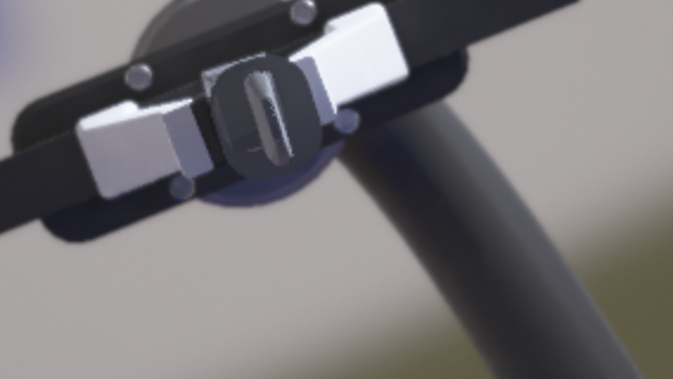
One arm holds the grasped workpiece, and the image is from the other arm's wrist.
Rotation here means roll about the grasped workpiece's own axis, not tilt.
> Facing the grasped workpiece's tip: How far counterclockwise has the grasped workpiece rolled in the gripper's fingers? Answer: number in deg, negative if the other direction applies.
-4
